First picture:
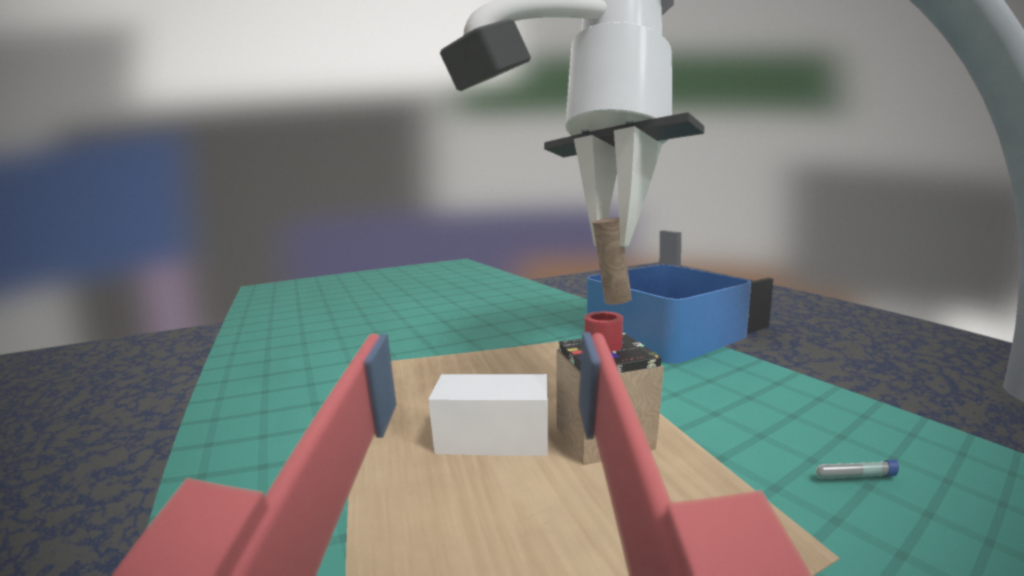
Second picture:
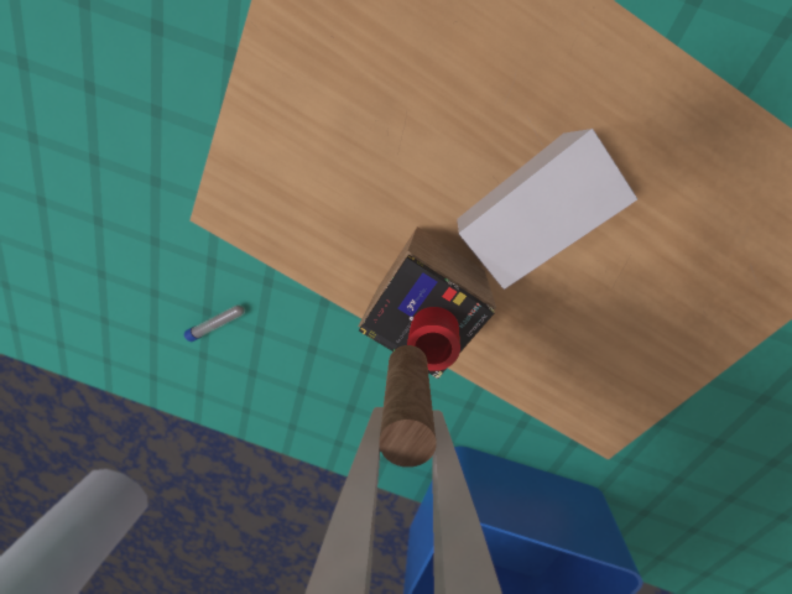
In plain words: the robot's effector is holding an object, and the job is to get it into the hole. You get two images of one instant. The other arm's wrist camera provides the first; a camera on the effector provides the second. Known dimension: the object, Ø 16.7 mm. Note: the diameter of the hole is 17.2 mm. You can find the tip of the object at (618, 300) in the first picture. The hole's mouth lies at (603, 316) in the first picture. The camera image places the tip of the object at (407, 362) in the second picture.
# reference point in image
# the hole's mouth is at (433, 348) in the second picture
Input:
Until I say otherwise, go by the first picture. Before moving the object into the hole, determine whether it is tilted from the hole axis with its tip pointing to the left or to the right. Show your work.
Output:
Tip at (618, 300)
30 mm back along its center line: (611, 252)
If it were straight, that would be at (618, 251)
The difference has a component of 7.4 px to the left
At about 1.65 px/mm, that's 7.4 / 1.65 = 4.5 mm
Its rear end leans asin(4.5 / 30) = 9° that way, so its tip points to the right
=> right

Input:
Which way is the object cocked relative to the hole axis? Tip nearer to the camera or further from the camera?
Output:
further

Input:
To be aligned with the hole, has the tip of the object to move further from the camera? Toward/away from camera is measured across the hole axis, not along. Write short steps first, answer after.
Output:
The first picture: tip at (618, 300), hole at (603, 316)
The second picture: tip at (407, 362), hole at (433, 348)
Let g be the gap along the axis, d the offset away from the first picture's camera, and s the offset to the right in the first picture
s ≈ 8.9 mm
In the first picture it looks 10.3 mm out along the axis: 0.96 g + 0.28 d = 10.3
In the second picture it looks -10.4 mm across the axis (right is positive): 0.56 d - 0.83 s = -10.4
Solving: g = 12.3 mm, d = -5.4 mm
=> yes
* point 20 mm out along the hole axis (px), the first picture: (603, 285)
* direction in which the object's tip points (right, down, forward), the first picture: [0.19, 0.96, 0.22]
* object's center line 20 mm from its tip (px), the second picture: (407, 388)
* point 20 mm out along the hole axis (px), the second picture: (431, 374)
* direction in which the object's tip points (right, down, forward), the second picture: [0.04, -0.29, 0.96]
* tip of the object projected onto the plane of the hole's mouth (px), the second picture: (410, 347)
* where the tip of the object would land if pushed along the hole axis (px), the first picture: (617, 319)
